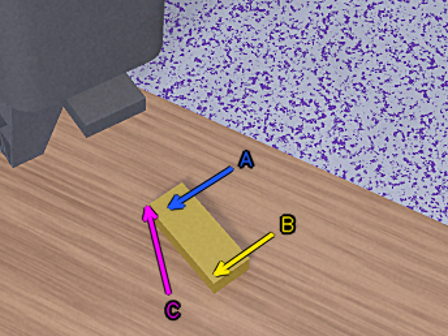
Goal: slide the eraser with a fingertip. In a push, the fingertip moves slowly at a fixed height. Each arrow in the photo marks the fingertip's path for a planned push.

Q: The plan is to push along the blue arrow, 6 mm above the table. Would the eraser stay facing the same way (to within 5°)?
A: No
